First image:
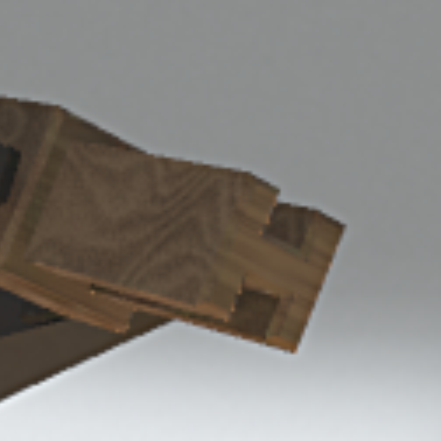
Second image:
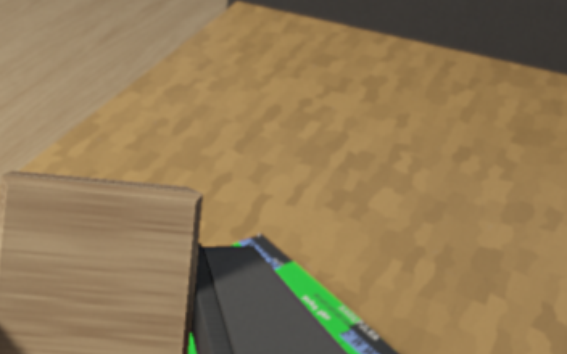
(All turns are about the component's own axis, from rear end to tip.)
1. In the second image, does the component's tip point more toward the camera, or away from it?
away
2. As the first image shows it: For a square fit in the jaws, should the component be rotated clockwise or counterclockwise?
clockwise
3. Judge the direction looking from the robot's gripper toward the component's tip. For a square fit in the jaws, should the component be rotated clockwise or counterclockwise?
counterclockwise
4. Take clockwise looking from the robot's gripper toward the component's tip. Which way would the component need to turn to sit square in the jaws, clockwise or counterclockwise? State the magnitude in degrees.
6° counterclockwise
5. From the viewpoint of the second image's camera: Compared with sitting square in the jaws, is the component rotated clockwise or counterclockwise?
clockwise
